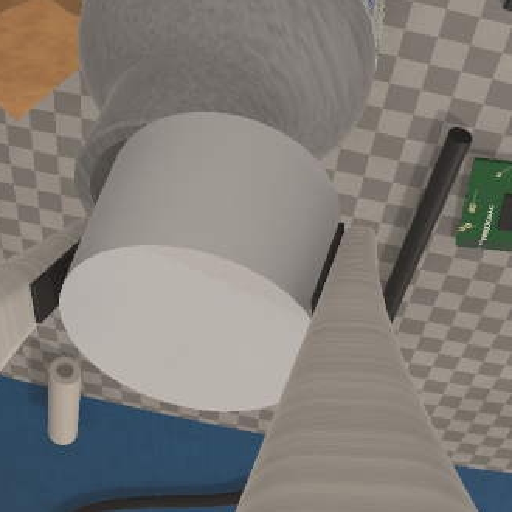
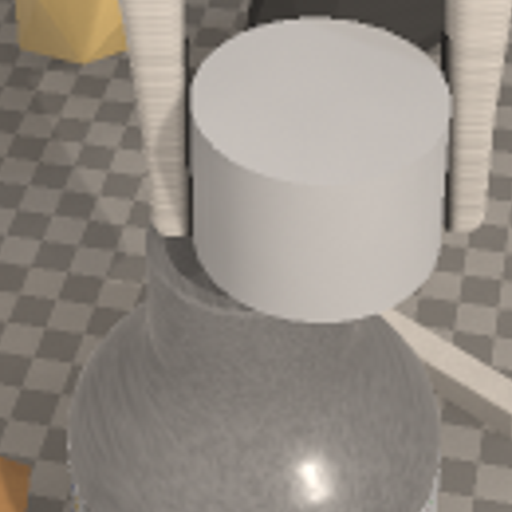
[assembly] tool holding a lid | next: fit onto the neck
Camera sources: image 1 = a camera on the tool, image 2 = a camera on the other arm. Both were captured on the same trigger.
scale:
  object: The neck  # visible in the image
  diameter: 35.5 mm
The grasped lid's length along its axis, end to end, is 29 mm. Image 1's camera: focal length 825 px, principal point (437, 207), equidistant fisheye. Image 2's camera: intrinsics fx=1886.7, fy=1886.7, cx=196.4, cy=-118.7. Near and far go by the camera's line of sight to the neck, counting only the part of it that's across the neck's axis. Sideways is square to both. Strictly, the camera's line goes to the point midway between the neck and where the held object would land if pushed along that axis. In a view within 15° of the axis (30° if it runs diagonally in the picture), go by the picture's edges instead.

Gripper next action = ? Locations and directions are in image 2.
Move the lid 10.5 mm left. Then guide it straight on.
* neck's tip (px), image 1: (167, 201)
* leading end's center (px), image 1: (224, 204)
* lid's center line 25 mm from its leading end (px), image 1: (192, 318)
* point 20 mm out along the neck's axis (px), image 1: (136, 287)
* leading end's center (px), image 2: (316, 232)
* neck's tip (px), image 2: (252, 235)
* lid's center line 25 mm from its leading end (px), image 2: (319, 115)
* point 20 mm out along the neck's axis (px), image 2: (252, 142)
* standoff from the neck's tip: 0.3 mm
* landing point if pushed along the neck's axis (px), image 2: (316, 234)
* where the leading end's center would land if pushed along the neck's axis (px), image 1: (224, 203)
